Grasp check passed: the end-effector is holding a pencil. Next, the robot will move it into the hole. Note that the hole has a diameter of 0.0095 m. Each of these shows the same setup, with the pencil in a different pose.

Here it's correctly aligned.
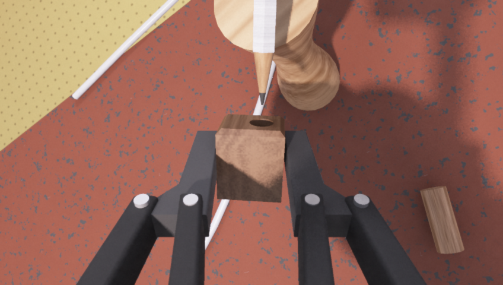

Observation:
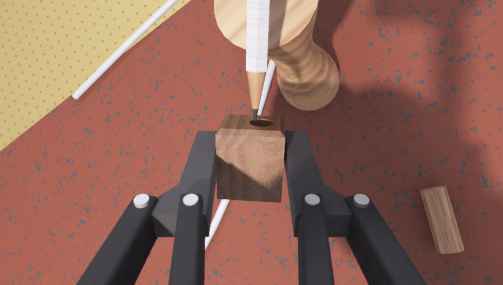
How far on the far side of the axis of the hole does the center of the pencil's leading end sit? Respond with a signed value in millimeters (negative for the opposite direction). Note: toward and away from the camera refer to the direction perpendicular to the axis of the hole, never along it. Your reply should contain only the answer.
2.5
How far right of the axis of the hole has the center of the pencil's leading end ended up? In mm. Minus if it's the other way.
-2.6

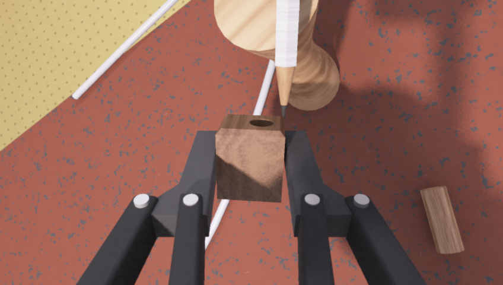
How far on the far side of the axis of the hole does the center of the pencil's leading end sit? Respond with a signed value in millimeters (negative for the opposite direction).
0.8
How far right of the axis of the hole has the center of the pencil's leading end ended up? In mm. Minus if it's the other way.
8.4

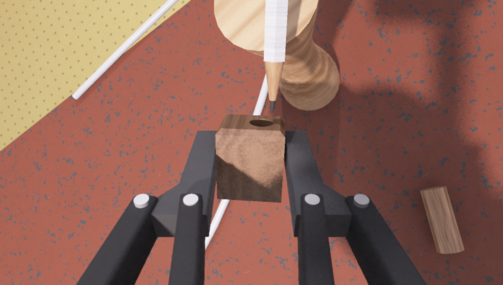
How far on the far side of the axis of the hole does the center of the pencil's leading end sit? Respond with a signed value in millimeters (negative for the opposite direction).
1.7
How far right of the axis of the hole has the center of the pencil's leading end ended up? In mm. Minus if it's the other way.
3.9

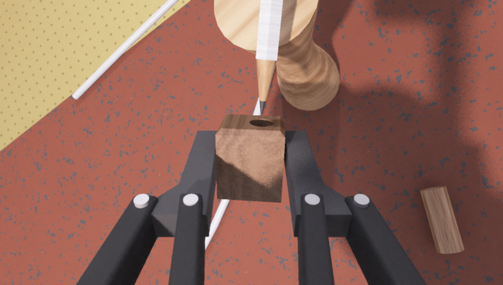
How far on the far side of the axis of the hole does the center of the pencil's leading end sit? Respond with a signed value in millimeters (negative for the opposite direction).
-2.7
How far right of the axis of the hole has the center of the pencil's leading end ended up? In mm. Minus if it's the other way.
-0.1

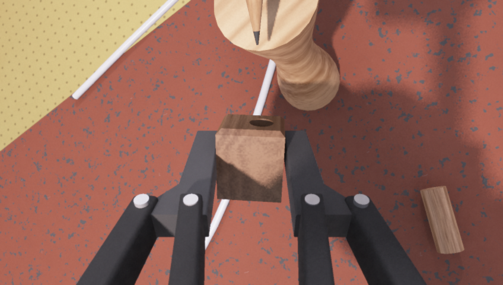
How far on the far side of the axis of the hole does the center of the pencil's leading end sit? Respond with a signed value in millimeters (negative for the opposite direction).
2.4
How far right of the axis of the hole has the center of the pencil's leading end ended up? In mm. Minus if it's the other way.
-2.4

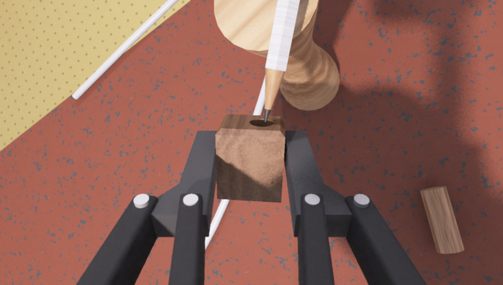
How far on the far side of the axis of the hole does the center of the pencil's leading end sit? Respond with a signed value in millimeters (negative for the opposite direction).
-1.6
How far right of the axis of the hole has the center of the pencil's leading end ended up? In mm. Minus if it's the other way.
1.5

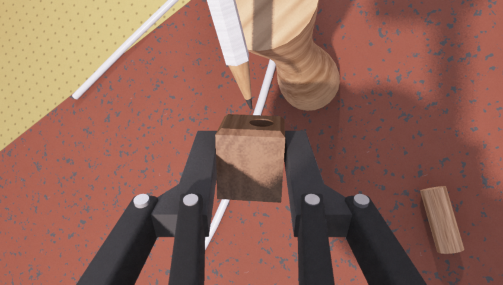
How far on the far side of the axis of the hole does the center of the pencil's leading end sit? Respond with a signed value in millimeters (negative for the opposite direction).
-4.4
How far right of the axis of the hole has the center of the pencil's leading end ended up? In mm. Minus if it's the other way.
-4.1
